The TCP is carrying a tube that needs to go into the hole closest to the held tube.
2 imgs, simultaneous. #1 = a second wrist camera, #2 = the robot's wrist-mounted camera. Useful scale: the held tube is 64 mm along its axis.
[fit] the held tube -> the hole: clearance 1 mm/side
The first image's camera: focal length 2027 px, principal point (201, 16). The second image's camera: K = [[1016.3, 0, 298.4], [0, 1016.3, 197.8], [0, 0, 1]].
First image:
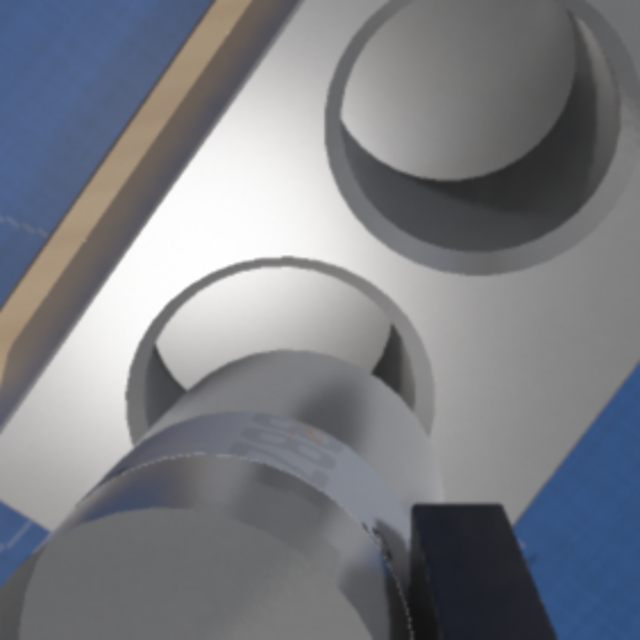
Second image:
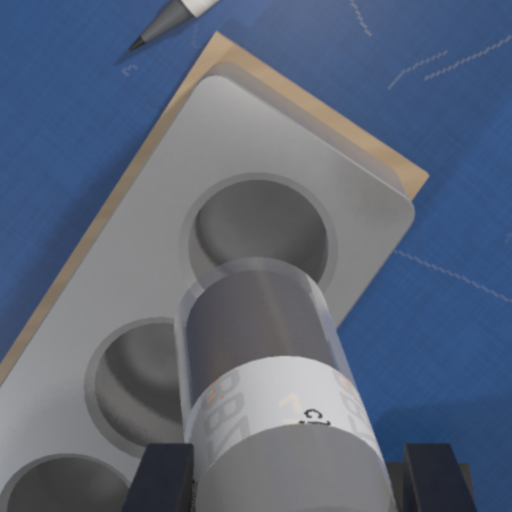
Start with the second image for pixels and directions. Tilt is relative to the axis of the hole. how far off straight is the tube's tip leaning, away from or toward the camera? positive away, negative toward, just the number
-11°
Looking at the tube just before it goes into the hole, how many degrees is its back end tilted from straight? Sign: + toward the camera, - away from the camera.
-11°
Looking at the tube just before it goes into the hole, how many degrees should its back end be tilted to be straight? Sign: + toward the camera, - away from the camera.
+11°
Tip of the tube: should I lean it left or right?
Right.
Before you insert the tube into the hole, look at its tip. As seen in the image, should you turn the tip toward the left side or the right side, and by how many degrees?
The right side, 11 degrees
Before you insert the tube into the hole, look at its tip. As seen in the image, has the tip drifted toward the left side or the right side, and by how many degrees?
The left side, 11 degrees
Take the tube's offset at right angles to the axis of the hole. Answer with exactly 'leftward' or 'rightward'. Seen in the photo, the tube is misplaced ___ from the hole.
rightward
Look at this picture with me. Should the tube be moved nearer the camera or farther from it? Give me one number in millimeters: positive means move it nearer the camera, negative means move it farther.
+4.5 mm
